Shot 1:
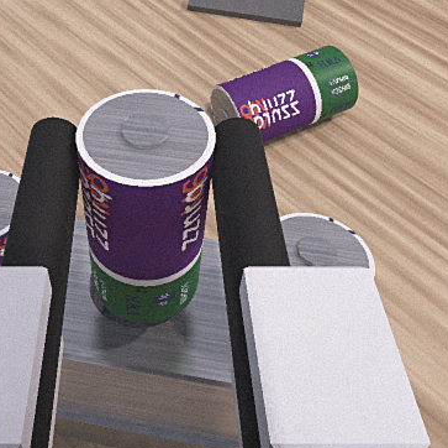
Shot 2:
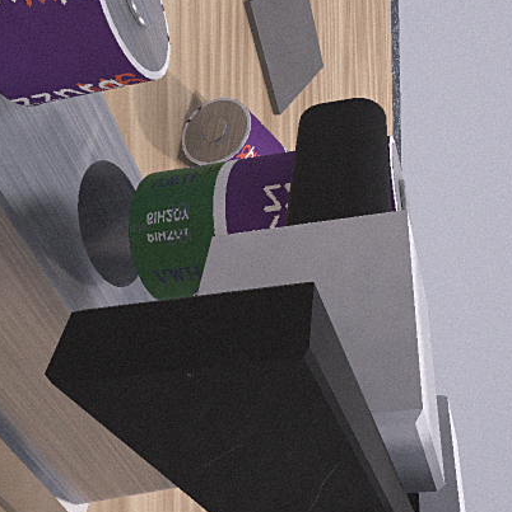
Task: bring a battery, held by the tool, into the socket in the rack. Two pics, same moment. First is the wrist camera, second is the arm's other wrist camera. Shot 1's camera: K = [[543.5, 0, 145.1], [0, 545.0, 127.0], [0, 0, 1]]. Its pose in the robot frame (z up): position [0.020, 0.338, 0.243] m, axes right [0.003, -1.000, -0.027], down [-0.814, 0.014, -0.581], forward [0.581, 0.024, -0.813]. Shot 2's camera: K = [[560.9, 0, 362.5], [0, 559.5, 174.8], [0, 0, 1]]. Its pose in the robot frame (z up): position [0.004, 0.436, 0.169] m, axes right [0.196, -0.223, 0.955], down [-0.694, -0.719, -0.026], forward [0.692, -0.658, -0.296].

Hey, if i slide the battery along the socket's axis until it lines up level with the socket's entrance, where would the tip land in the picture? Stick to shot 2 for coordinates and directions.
(113, 246)

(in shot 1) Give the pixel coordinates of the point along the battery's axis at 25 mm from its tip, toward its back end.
(145, 225)

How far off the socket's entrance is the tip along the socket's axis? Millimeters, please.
13.5 mm

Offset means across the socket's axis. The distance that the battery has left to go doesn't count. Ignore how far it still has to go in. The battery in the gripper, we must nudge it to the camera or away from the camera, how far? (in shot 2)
Away from the camera, 3.4 mm.

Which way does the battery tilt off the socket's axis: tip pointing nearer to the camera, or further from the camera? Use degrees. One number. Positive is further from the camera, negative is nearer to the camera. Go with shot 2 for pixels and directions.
5

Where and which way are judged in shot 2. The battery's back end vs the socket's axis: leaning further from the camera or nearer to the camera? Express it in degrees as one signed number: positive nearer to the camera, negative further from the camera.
5

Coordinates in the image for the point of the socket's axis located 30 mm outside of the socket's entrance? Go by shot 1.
(140, 222)

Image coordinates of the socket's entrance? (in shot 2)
(115, 223)

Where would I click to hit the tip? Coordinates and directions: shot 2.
(164, 236)

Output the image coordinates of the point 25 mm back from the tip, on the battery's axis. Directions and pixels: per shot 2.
(258, 223)

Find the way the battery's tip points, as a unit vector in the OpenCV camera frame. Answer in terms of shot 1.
[0.00, 0.73, 0.68]

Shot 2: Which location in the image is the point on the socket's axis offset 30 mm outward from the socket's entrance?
(227, 201)

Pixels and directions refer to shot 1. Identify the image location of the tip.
(145, 274)

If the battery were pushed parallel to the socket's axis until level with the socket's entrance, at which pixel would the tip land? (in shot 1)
(144, 300)

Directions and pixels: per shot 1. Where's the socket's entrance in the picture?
(138, 283)

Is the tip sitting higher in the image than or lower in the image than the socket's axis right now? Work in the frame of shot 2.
lower

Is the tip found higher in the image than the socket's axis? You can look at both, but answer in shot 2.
no

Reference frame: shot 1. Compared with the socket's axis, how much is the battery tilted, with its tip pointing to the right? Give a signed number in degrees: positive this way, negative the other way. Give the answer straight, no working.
1

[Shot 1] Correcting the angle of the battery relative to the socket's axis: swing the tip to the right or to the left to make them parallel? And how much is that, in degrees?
1° left
